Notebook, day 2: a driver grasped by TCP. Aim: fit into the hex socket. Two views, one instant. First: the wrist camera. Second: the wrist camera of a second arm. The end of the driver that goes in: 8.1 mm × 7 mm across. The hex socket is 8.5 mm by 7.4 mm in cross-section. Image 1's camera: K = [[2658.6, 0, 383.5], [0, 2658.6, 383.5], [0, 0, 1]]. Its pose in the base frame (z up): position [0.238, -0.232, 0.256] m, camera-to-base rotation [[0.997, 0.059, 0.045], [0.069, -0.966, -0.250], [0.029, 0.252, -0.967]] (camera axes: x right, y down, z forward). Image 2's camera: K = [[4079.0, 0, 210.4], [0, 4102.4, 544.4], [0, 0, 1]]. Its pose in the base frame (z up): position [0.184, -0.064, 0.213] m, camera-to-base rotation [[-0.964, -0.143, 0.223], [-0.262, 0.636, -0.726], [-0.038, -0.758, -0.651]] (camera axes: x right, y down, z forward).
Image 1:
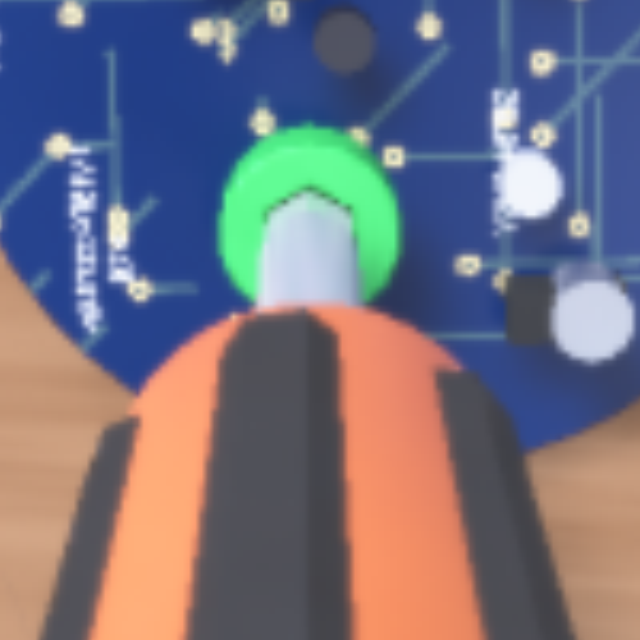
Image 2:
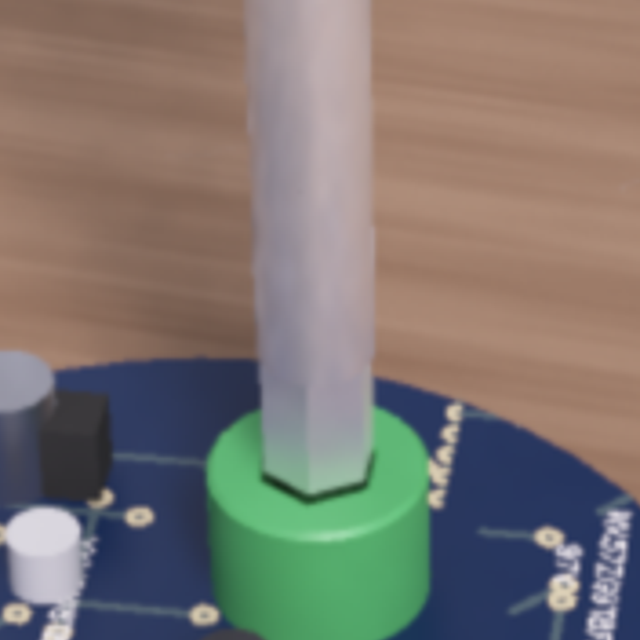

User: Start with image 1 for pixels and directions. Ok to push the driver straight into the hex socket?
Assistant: Yes. It's lined up and straight, so guide it straight in.
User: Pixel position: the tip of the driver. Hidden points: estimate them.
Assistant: (309, 235)
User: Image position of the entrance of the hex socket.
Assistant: (310, 235)
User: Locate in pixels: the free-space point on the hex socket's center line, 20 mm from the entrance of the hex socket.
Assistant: (311, 286)
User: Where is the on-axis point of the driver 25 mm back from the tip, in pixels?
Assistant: (309, 300)
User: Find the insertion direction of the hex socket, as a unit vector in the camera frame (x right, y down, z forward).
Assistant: [-0.03, -0.25, 0.97]
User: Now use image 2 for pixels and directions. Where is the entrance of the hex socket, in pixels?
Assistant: (317, 463)
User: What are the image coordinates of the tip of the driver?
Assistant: (318, 462)
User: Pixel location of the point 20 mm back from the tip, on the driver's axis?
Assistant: (312, 230)
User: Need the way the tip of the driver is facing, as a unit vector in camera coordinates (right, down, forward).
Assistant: [0.04, 0.76, 0.65]
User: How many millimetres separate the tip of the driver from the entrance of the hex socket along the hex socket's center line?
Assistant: 0.2 mm
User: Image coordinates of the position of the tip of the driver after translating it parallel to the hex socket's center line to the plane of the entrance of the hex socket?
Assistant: (318, 464)
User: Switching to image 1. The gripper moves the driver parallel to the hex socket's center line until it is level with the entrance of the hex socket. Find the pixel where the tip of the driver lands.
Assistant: (309, 235)
